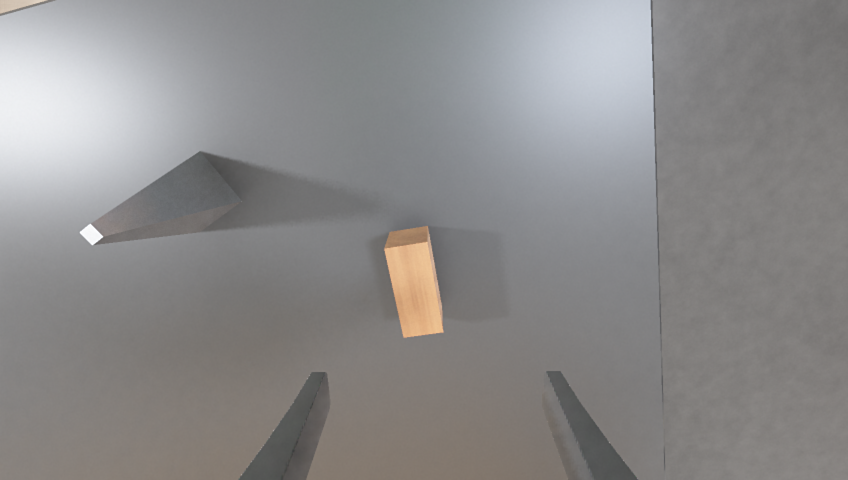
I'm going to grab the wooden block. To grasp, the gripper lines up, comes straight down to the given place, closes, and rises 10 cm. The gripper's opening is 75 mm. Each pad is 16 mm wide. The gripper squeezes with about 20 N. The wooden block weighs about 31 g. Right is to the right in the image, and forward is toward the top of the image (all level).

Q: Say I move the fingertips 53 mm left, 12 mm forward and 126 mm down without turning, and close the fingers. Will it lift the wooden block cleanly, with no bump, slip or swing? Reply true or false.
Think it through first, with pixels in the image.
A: Open fingertips: [294, 238] and [409, 237]
Their height above the table: 10 mm
Way in: a finger hits the wooden block at [408, 259].
Answer: false
